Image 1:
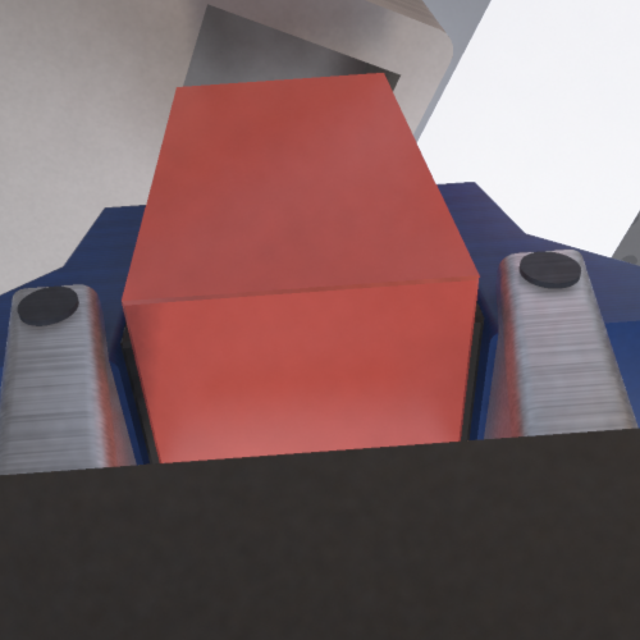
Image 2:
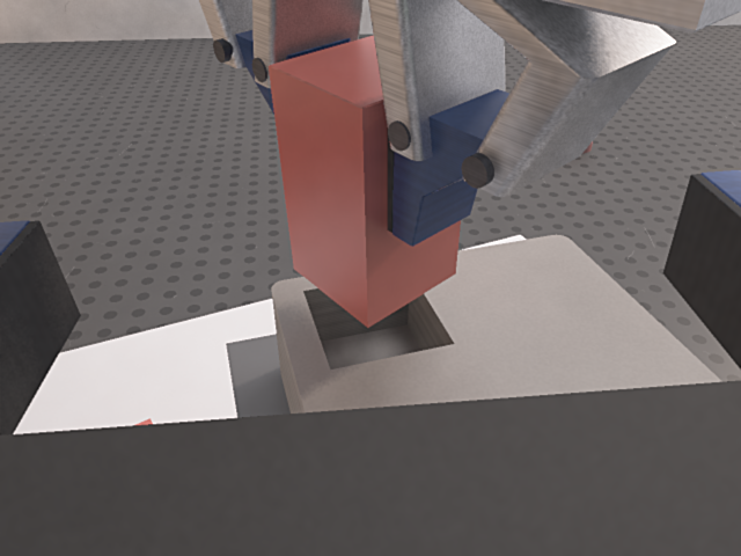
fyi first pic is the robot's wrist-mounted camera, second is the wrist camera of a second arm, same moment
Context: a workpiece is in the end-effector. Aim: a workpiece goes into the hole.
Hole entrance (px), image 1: (272, 132)
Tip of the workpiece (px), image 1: (286, 174)
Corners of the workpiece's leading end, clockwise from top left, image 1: (176, 86), (383, 72), (380, 248), (203, 261)
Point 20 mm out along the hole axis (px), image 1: (279, 201)
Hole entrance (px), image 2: (374, 315)
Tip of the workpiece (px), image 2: (374, 272)
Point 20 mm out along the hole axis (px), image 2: (376, 244)
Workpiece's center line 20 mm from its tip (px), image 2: (372, 195)
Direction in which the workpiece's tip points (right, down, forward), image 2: [0.02, 0.78, 0.63]
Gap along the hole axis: 11.6 mm
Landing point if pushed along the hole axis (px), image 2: (373, 312)
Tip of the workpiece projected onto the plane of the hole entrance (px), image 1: (281, 136)
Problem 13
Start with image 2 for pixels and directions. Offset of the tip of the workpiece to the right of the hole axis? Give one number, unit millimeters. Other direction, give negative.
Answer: -0.3
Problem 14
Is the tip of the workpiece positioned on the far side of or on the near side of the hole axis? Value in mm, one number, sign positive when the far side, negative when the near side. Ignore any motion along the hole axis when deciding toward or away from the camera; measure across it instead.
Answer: 1.4
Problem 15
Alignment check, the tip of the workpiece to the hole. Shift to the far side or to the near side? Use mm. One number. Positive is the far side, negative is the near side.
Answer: -1.4
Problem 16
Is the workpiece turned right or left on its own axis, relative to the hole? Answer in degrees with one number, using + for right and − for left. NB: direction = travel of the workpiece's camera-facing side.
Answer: 24
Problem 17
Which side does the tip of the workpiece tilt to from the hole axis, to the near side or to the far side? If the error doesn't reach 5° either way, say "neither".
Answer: neither
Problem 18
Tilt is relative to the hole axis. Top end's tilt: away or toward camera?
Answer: toward
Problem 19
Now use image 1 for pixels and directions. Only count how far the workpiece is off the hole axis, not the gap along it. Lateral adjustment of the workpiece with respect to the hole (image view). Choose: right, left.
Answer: Left
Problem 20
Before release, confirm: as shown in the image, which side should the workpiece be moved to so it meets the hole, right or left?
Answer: Left
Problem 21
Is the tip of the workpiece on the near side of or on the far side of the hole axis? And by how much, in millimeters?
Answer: 0.8 mm to the far side
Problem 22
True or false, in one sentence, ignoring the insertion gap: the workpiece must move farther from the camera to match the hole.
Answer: False, it must not move farther from the camera.
